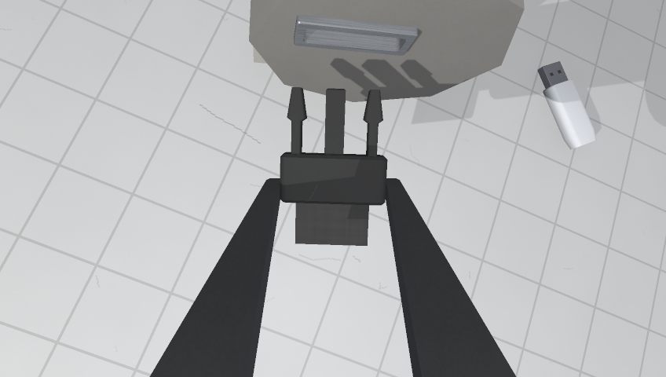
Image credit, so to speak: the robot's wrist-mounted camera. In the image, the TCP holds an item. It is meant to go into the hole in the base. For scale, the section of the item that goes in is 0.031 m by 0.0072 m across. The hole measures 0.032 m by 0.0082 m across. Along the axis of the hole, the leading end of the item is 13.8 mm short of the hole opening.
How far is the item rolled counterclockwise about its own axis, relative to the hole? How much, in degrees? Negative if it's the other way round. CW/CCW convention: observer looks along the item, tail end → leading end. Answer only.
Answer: 10
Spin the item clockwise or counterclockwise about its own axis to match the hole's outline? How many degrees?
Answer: Clockwise, 10°
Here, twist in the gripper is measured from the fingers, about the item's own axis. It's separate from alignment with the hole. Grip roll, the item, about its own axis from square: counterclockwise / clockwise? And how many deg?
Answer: 0°
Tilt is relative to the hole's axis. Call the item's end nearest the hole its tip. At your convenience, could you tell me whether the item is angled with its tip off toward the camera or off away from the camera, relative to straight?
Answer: Toward
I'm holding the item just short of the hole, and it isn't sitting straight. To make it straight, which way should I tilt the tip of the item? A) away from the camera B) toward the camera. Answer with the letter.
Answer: A
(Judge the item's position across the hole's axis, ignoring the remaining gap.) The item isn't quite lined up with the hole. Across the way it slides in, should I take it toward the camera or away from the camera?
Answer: toward
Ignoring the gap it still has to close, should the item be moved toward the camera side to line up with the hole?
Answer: Yes
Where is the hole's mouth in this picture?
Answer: (354, 40)
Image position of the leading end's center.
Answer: (335, 89)
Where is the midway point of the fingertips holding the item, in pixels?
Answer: (333, 182)
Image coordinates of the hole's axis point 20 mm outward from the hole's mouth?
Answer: (354, 101)
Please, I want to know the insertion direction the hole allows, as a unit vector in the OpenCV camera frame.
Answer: [0.01, -0.99, 0.17]
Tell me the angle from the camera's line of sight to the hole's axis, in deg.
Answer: 60°
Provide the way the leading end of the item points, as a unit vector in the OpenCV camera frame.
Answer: [0.03, -0.99, -0.16]
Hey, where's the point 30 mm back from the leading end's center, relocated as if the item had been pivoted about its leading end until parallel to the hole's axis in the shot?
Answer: (335, 180)
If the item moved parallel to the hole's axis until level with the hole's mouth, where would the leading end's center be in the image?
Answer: (336, 49)
